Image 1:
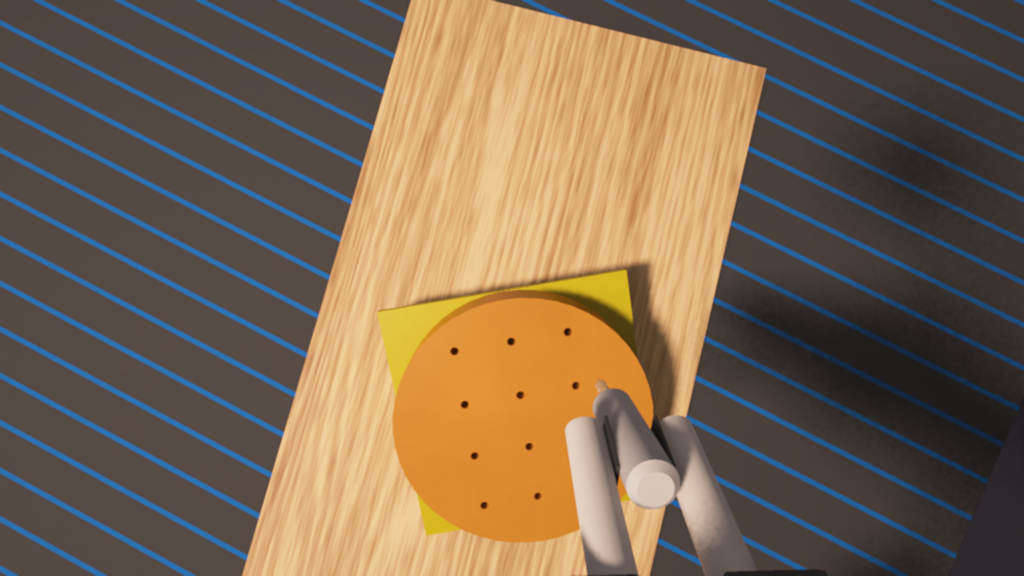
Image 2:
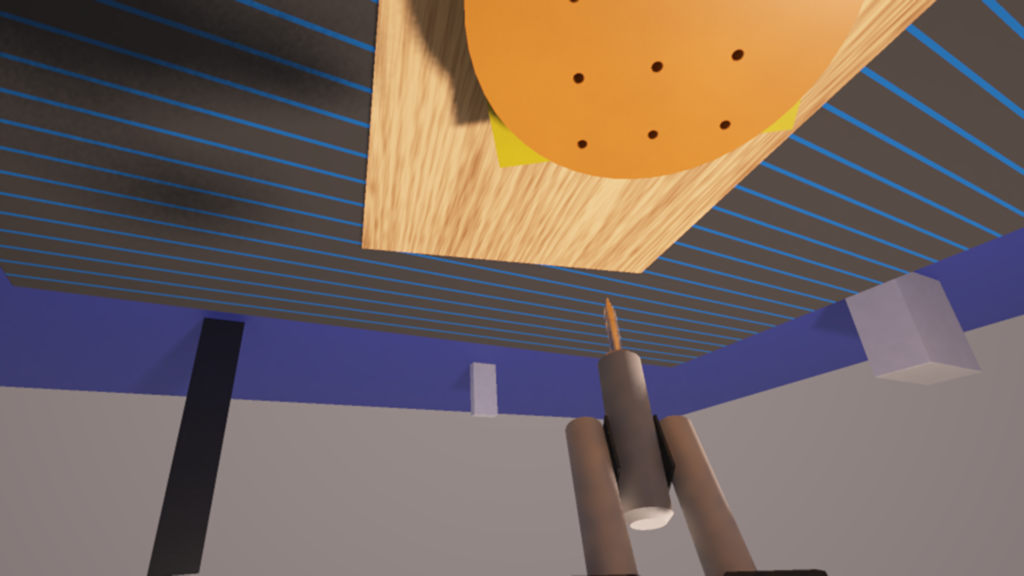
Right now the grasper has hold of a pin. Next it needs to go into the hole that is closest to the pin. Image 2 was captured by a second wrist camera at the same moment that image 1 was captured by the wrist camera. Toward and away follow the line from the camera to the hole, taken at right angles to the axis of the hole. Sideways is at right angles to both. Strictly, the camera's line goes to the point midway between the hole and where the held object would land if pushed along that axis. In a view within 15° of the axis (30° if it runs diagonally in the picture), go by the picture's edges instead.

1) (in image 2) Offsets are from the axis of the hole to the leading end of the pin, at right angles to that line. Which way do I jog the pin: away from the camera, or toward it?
toward
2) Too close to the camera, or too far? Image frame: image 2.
Too far.
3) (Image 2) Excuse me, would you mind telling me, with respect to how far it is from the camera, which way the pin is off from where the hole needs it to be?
Too far from the camera
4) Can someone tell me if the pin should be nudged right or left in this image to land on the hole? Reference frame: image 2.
It should be nudged right.
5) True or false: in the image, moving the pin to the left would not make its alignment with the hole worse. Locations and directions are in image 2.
False
